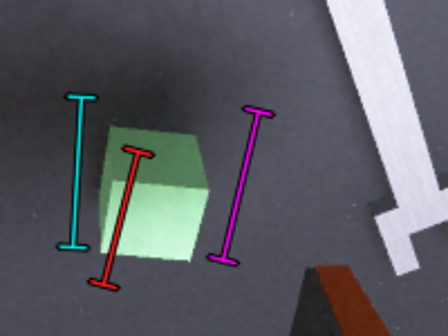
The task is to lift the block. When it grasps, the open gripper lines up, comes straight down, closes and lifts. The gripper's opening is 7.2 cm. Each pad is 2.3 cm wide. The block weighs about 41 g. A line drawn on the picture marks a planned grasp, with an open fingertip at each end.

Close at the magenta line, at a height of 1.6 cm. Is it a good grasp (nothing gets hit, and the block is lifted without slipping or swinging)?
No
